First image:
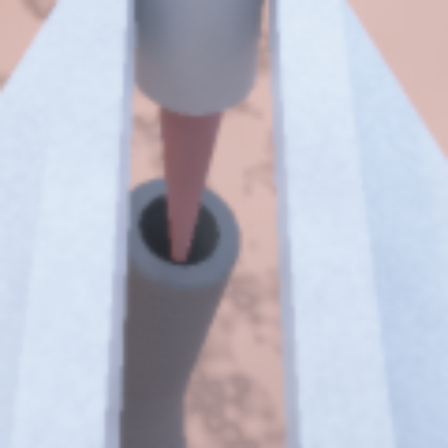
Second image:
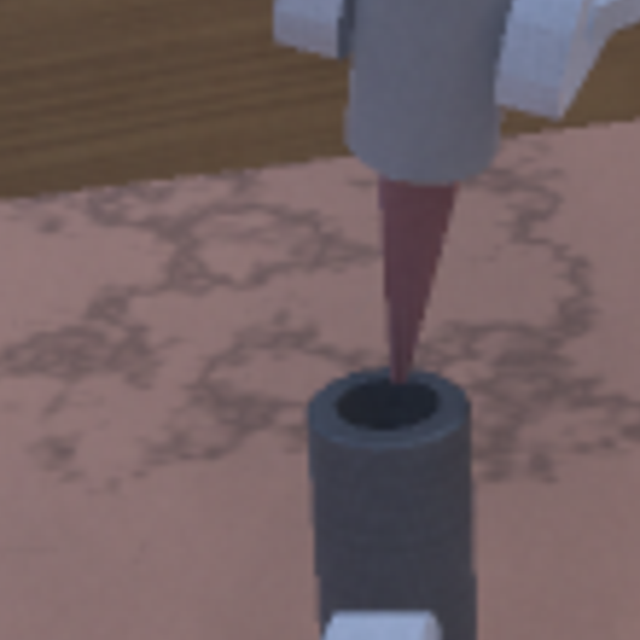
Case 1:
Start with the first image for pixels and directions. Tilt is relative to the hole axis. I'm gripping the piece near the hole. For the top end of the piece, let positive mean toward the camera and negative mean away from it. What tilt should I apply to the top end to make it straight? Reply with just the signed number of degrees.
6
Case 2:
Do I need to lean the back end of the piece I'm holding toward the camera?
Yes.
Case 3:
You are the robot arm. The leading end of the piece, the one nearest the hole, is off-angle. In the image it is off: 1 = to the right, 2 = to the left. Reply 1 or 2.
1
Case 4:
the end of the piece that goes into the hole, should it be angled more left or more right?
left
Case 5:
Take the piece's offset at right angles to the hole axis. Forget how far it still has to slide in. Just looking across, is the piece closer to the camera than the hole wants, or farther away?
closer
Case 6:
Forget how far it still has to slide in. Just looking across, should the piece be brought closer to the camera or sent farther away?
farther away
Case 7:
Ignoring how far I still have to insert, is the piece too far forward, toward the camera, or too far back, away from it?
It's too far forward.
